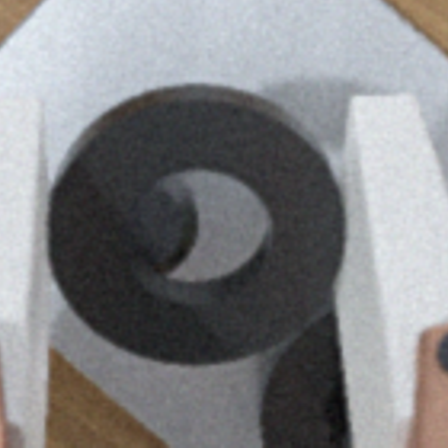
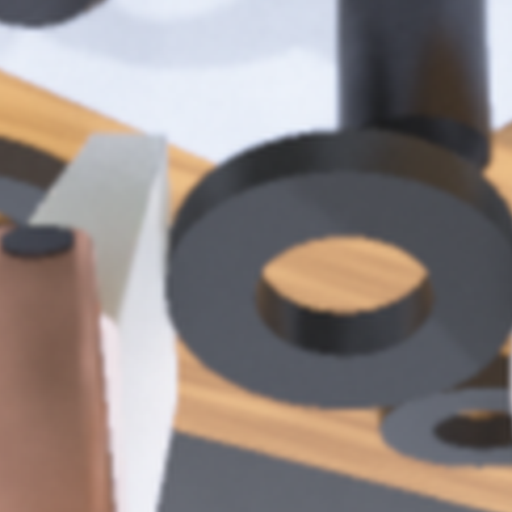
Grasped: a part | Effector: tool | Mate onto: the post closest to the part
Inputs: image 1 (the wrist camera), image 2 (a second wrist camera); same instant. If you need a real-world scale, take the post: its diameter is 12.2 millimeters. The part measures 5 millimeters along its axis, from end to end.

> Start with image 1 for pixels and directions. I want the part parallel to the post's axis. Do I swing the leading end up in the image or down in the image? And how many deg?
Down, 15.2°

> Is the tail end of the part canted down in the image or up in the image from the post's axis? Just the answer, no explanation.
Down

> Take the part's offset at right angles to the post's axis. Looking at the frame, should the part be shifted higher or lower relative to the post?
Lower

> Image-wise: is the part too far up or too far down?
Too far up

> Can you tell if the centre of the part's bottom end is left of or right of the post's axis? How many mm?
Right, 5.4 mm

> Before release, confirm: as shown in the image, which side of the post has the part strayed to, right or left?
Right

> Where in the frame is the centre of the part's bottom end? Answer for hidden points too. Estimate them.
(194, 217)

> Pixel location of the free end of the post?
(135, 225)

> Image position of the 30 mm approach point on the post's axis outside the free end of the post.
(136, 290)

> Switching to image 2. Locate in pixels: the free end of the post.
(414, 175)

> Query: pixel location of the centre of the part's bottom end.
(344, 253)

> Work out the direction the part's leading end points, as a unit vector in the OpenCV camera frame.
[0.00, -0.74, 0.68]

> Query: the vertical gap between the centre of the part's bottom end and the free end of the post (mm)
5.8 mm

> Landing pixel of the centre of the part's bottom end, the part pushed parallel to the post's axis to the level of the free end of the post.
(344, 186)

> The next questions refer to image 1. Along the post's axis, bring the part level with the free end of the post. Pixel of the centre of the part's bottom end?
(192, 207)
